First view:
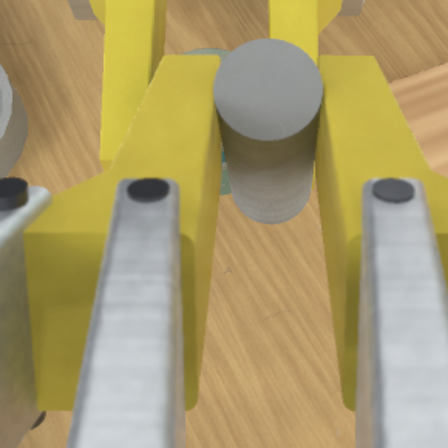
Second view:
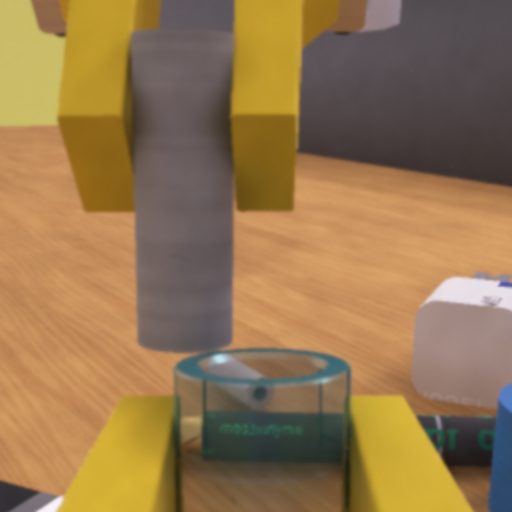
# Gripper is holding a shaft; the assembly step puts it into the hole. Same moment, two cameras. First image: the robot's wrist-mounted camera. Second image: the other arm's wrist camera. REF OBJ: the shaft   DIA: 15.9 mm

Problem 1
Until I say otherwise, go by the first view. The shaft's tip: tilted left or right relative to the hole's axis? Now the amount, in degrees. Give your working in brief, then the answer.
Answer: Tip at [271, 183]
30 mm back along its center line: [269, 131]
If it were straight, that would be at [272, 143]
The difference has a component of 3.0 px left
At about 6.12 px/mm, that's 3.0 / 6.12 = 0.5 mm
Its back end leans asin(0.5 / 30) = 1° that way, so its tip points right
Answer: Right, 1°

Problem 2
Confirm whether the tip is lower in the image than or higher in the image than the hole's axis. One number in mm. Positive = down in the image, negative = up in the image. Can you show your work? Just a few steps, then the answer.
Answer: Tip at [271, 183], hole at [207, 107]
Gap along the axis ≈ 0.7 mm
Pushed straight in, it lands at [271, 184]
Its miss has a component of 76.7 px down in the image
Scale that way ≈ 4.93 px/mm
Offset = 76.7 / 4.93 = 15.6 mm
Answer: 15.6

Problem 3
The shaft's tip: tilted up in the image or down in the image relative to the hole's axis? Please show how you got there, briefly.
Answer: Tip at [271, 183]
30 mm back along its center line: [269, 131]
If it were straight, that would be at [272, 143]
The difference has a component of 12.1 px up in the image
At about 6.01 px/mm, that's 12.1 / 6.01 = 2.0 mm
Its back end leans asin(2.0 / 30) = 4° that way, so its tip points down in the image
Answer: Down

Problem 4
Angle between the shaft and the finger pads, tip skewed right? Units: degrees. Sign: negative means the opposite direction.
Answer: 1
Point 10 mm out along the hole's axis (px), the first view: [204, 91]
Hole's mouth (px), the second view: [262, 364]
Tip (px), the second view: [185, 340]
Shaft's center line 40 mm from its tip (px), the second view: [183, 91]
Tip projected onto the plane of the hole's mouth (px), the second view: [185, 345]

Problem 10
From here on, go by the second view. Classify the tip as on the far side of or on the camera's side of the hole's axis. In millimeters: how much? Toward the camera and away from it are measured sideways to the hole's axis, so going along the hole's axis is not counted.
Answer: Far side, 16.3 mm

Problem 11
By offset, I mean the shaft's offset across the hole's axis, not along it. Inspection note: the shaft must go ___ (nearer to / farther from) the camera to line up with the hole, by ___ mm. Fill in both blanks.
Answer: Nearer to, 16.3 mm
